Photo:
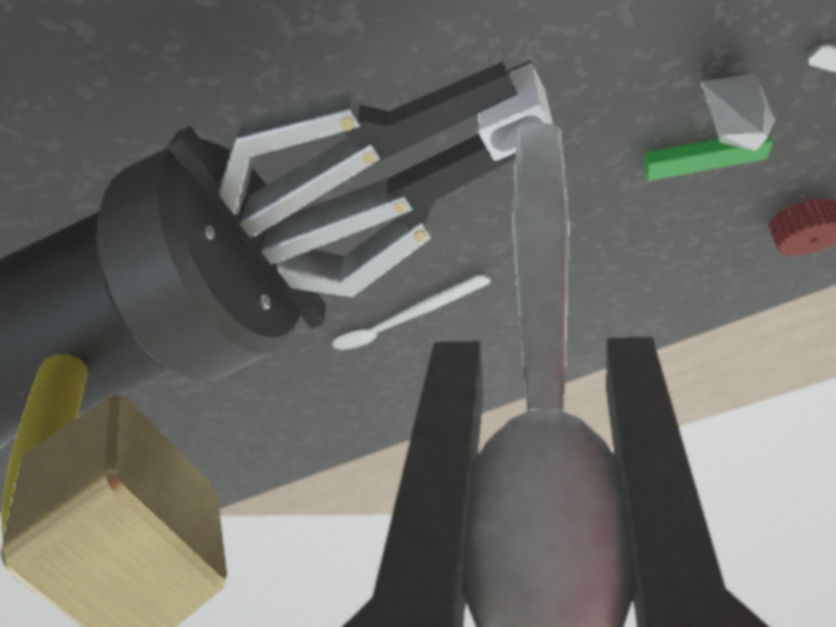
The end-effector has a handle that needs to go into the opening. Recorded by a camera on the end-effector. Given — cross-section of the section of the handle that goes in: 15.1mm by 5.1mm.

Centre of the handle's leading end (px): (538, 126)
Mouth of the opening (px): (517, 133)
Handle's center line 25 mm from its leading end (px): (539, 160)
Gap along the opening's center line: 1 mm
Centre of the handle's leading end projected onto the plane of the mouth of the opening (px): (538, 125)
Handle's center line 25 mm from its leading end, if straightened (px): (546, 164)

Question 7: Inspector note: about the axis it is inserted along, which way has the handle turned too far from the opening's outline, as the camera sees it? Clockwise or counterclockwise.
clockwise

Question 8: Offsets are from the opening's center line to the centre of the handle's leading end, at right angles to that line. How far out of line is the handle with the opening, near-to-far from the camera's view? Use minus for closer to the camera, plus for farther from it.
-1 mm

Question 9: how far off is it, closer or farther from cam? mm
closer, 1 mm

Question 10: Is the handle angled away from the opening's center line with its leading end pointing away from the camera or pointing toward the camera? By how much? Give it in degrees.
4° away

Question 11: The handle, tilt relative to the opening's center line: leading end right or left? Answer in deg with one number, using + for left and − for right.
-4

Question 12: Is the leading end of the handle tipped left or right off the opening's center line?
Right

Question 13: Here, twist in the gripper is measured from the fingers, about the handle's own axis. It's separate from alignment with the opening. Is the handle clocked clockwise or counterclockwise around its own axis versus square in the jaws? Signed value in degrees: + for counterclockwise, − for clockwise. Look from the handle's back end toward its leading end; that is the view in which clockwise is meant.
-2
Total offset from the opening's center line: 8 mm
